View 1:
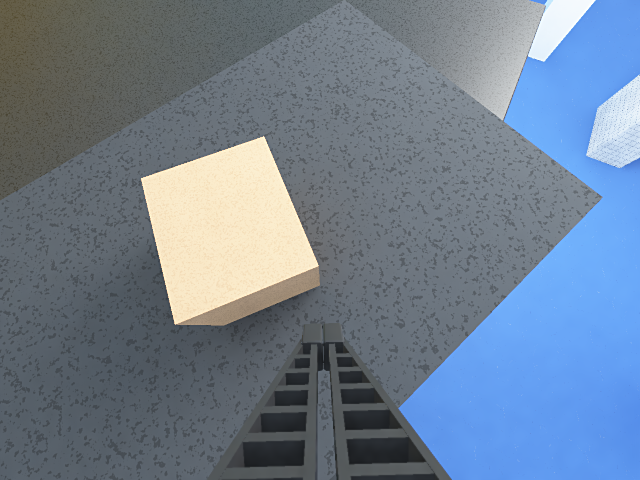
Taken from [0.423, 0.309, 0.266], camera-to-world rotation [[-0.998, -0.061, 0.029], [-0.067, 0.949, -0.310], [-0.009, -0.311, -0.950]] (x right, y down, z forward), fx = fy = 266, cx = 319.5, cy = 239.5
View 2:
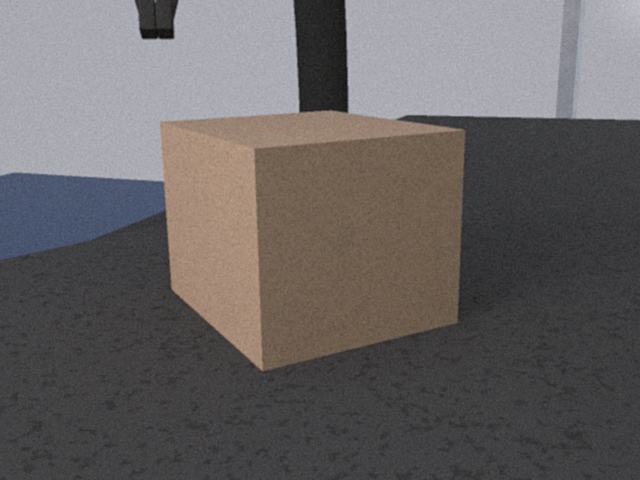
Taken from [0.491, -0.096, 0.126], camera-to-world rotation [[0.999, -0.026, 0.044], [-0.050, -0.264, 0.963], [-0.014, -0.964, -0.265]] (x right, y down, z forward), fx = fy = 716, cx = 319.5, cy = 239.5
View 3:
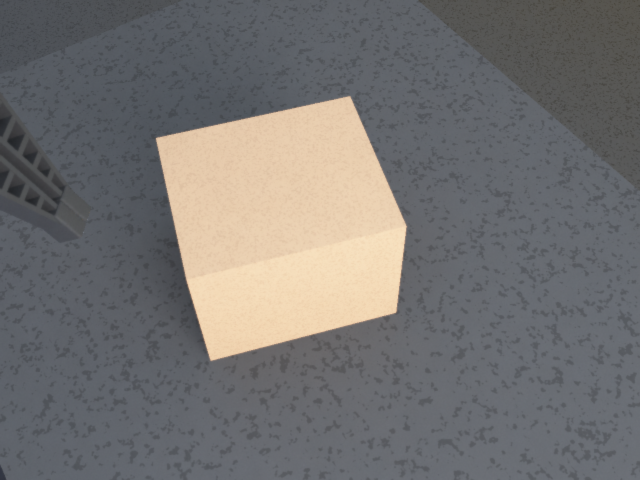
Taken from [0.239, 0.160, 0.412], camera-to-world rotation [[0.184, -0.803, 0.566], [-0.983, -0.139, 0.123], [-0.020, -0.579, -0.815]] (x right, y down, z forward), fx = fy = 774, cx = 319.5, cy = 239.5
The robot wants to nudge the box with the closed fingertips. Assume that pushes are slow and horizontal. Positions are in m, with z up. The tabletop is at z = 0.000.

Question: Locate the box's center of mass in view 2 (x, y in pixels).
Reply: [302, 218]
